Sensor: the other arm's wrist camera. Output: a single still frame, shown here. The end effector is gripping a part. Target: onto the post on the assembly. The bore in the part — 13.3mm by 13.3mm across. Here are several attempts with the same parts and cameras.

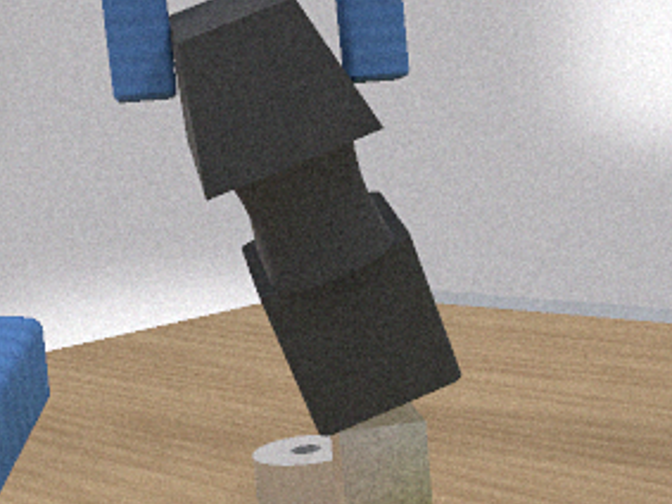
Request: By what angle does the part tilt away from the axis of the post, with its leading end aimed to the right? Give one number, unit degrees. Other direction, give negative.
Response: 15
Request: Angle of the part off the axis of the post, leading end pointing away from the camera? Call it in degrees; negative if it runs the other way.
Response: 16
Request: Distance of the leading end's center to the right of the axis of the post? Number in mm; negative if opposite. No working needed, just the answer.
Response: 0.8
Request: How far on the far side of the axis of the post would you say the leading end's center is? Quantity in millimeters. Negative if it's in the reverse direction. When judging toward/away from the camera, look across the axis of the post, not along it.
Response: 1.4
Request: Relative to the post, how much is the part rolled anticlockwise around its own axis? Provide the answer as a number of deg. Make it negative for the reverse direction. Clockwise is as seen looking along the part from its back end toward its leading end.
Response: 0
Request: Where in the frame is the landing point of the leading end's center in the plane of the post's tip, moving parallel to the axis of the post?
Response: (380, 413)

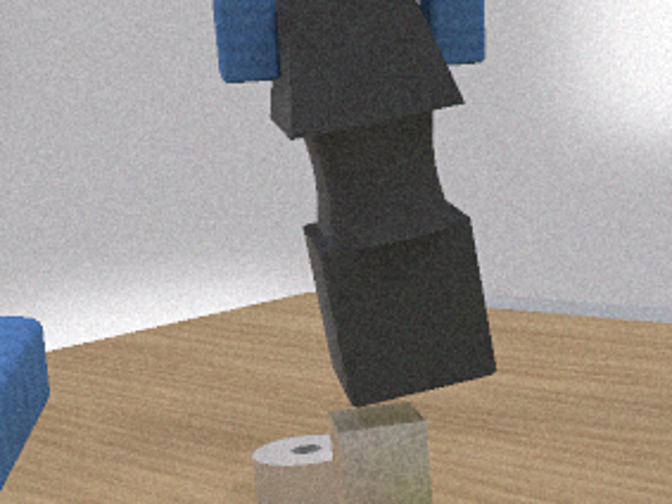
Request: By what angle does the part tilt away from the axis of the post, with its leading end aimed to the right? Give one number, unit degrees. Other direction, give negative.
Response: 6
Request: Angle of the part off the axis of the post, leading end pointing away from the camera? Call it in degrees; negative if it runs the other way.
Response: 6
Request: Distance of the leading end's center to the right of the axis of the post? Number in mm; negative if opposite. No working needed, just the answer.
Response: 5.9
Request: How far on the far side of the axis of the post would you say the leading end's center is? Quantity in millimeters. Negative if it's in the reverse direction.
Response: 5.9
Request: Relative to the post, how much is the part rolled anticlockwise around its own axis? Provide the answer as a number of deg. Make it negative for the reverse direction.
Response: 0
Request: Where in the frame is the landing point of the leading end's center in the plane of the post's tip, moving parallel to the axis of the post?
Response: (414, 402)

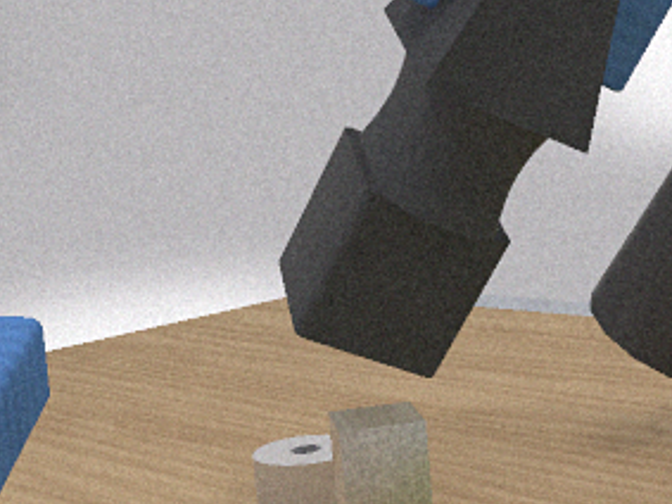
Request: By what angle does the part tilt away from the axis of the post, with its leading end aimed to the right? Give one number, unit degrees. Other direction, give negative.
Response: -30
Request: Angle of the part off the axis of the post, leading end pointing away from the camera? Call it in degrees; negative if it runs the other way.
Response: 18
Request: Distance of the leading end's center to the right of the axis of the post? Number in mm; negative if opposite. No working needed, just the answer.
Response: -1.8
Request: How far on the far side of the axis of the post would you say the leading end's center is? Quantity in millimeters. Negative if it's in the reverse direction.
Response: -0.7
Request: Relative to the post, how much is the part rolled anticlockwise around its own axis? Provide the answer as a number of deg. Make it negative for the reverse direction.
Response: 5
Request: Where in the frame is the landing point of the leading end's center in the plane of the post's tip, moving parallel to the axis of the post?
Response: (363, 418)

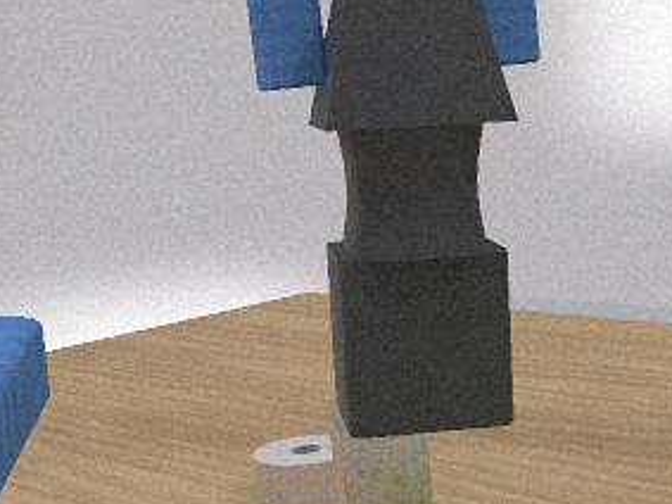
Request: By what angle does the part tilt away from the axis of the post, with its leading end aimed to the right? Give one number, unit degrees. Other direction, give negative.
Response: -2
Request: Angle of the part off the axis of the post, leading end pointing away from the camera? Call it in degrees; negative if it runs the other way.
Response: 0
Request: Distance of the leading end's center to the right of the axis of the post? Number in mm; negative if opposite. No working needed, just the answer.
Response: 6.4
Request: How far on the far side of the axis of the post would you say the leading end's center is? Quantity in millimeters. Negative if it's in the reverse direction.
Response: -11.9
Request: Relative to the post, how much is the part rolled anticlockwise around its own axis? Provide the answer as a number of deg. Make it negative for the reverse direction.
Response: -2
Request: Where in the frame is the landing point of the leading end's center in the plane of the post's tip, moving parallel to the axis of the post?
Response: (423, 433)

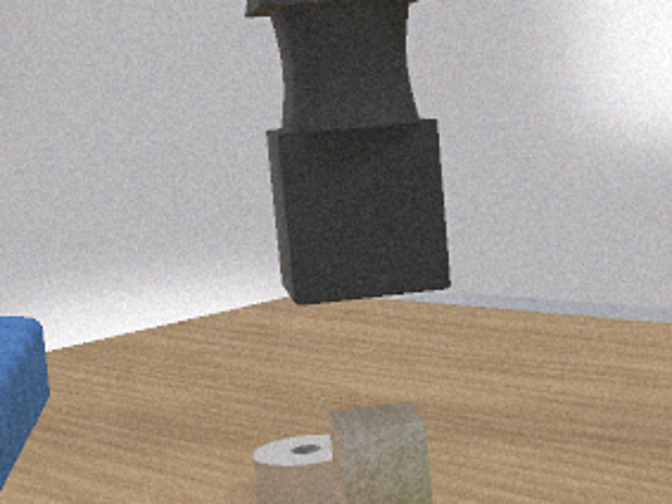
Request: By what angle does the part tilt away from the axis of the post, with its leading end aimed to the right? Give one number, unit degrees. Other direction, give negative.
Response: 0
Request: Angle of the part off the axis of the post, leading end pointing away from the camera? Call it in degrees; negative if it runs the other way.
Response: 0
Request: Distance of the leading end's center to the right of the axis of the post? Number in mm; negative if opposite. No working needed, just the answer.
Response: 0.0
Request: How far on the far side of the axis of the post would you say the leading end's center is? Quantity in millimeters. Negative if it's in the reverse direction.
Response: 0.0
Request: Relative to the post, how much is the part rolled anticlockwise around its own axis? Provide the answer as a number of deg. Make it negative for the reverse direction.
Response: 0
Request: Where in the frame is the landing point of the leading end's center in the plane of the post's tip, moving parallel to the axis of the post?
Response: (375, 416)

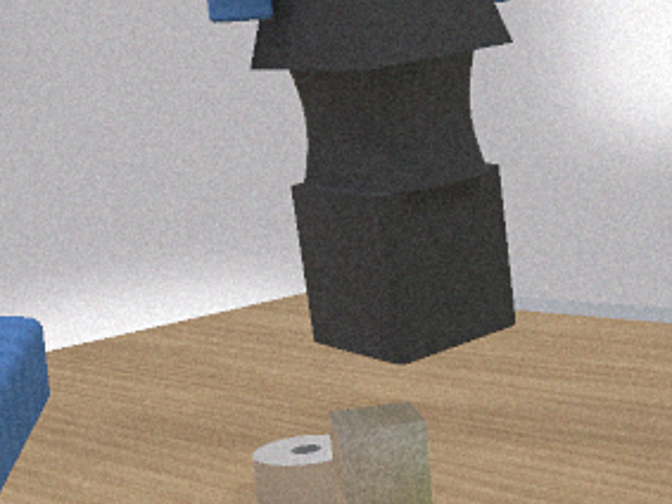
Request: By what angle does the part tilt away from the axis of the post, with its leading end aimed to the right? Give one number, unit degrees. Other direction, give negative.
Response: 2
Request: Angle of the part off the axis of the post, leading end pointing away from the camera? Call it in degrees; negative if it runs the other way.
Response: 5
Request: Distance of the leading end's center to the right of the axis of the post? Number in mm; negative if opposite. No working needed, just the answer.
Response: 6.6
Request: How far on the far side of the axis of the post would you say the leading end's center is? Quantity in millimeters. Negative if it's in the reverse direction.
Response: -1.4
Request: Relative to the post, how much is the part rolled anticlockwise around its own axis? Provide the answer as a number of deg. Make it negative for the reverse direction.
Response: 27
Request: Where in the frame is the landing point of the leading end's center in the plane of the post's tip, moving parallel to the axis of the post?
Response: (421, 414)

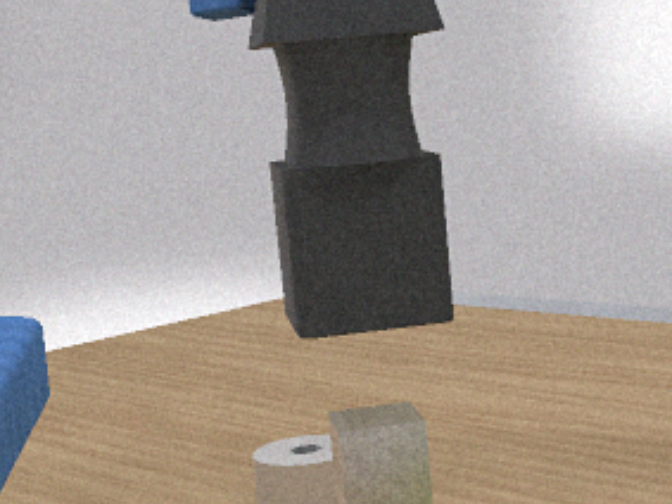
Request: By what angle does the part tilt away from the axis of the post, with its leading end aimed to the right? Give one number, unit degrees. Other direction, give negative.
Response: 0
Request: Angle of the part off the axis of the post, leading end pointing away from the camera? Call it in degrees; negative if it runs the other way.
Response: 0
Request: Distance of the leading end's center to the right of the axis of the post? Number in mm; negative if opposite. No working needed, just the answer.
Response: 0.1
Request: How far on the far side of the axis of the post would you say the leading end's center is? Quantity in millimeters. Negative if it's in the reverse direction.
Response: 0.0
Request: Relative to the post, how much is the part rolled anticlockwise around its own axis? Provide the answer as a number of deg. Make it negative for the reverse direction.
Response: 0
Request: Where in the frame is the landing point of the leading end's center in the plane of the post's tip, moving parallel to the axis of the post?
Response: (376, 416)

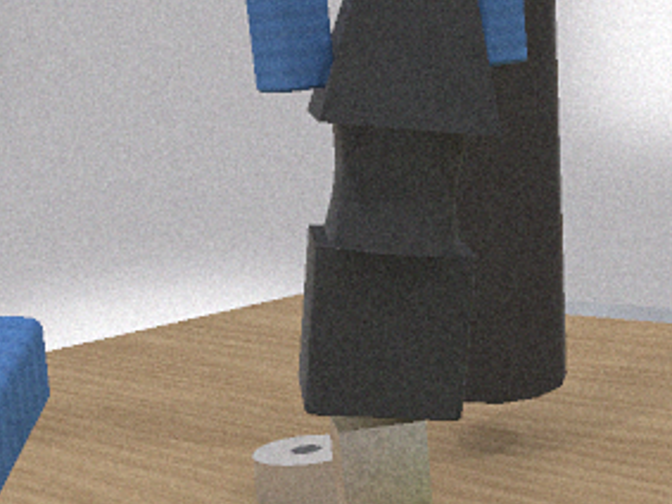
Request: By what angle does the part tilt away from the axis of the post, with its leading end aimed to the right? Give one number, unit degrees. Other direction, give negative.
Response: -9
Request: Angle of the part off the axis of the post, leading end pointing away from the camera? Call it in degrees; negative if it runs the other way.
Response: 1
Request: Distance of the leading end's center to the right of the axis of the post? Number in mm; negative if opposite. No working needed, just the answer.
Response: 0.4
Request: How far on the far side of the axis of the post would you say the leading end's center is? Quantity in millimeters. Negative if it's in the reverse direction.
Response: -2.6
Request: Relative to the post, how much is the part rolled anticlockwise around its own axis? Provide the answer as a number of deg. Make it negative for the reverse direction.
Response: -3
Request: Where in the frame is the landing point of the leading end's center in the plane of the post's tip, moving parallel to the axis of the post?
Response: (378, 420)
